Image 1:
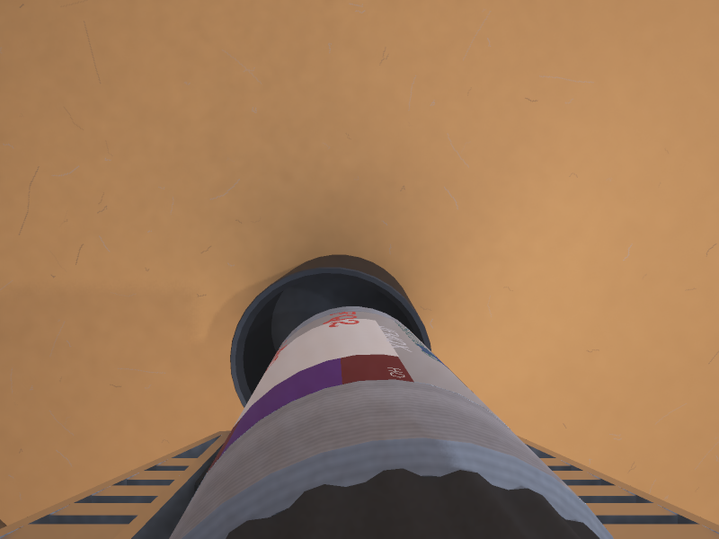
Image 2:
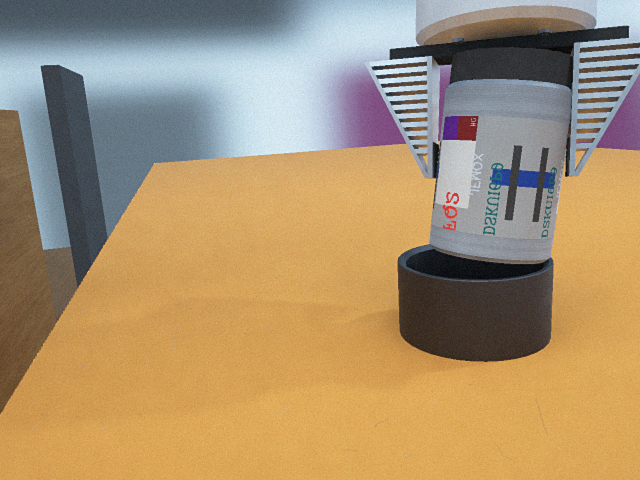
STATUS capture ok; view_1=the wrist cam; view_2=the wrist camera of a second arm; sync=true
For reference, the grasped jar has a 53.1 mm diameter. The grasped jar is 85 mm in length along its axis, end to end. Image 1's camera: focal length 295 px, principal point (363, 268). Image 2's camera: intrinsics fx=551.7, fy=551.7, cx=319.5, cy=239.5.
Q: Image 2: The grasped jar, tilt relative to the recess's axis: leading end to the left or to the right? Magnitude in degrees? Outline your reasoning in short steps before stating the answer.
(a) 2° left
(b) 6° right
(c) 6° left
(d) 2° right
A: Leading end at (487, 252)
50 mm back along its center line: (501, 141)
If it were straight, that would be at (488, 141)
The difference has a component of 13.3 px to the right
At about 2.4 px/mm, that's 13.3 / 2.4 = 5.5 mm
Its rear end leans asin(5.5 / 50) = 6° that way, so its leading end points to the left
Answer: c
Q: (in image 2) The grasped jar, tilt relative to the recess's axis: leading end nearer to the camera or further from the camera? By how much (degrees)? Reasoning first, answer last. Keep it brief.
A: If it were straight, the grasped jar would be seen about 75° from end-on
It's seen about 81° from end-on
Its rear end leans 81 - 75 = 6° further from the camera, so its leading end points nearer to the camera
Answer: 6° nearer
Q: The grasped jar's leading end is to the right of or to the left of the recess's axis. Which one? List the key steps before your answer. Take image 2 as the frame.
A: Leading end at (487, 252), recess at (472, 258)
Gap along the axis ≈ 3.9 mm
Pushed straight in, it lands at (487, 260)
Its miss has a component of 14.6 px to the right
Scale that way ≈ 2.25 px/mm
Offset = 14.6 / 2.25 = 6.5 mm
Answer: right
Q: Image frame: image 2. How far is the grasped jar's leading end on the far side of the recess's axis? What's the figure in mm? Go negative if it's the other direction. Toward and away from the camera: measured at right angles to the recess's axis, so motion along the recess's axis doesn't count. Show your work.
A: Image 2: leading end at (487, 252), recess at (472, 258)
Image 1: leading end at (350, 384), recess at (331, 367)
Let g be the gap along the axis, d the offset away from image 2's camera, and s the offset to the right in image 2
s ≈ 6.5 mm
In image 2 it looks 2.6 mm out along the axis: 0.96 g + 0.27 d = 2.6
In image 1 it looks 4.0 mm out along the axis: 0.47 g - 0.84 d - 0.26 s = 4.0
Solving: g = 4.0 mm, d = -4.5 mm
Answer: -4.5
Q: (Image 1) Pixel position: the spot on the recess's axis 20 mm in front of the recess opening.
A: (323, 402)
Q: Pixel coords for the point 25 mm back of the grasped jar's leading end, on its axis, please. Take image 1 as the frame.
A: (356, 427)
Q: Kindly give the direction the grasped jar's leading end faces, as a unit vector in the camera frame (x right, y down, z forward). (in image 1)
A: [-0.10, -0.05, 0.99]
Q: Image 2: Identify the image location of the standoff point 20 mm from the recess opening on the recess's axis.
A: (472, 216)
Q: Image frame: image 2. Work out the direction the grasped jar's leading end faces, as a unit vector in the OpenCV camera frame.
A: [-0.08, 0.98, 0.16]
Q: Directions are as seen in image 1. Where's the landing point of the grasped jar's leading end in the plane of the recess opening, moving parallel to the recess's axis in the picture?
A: (351, 378)
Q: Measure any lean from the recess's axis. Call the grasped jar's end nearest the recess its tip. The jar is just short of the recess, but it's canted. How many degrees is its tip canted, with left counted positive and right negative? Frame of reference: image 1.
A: +5°
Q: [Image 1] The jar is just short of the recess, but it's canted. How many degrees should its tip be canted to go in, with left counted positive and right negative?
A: -5°
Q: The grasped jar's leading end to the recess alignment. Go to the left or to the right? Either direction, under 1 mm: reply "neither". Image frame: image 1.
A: left
